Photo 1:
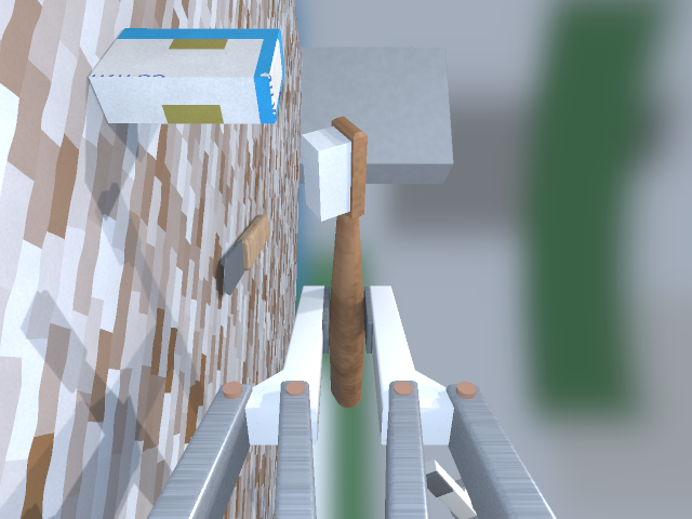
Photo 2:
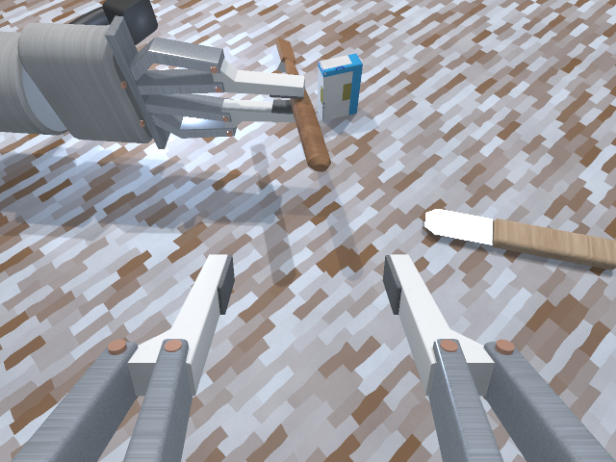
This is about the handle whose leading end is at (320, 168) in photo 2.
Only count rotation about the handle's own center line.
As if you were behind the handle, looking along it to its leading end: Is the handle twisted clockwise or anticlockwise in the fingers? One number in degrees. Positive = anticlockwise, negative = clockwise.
+30
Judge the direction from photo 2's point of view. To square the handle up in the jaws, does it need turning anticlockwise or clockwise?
Anticlockwise
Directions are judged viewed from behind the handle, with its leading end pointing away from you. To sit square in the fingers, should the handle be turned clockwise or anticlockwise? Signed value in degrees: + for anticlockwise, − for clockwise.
-30
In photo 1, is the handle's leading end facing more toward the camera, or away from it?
Away
